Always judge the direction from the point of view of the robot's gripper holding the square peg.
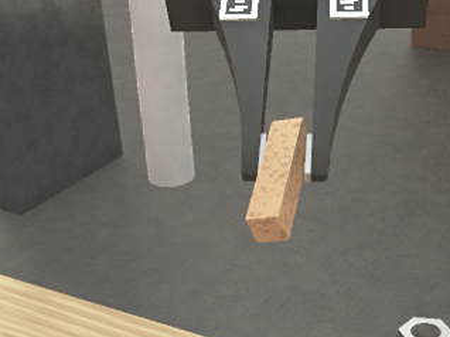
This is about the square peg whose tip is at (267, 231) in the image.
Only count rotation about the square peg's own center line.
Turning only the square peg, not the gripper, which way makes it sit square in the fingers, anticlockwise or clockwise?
Anticlockwise
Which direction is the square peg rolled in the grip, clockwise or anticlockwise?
Clockwise
